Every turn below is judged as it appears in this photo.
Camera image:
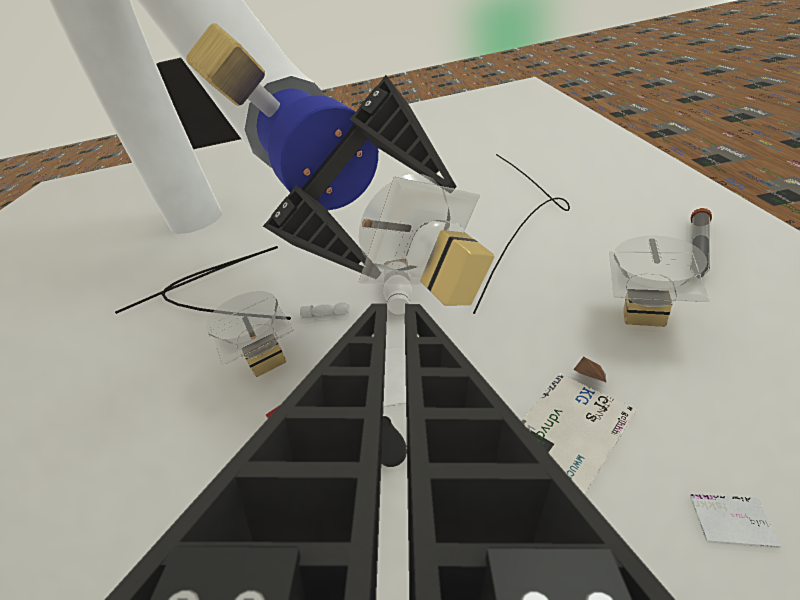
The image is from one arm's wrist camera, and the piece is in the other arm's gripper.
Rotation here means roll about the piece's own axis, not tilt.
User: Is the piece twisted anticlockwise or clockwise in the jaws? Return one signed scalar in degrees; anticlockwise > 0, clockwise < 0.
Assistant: 27
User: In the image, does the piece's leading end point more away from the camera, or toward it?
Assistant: toward
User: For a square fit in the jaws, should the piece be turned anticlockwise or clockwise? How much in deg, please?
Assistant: 27° clockwise
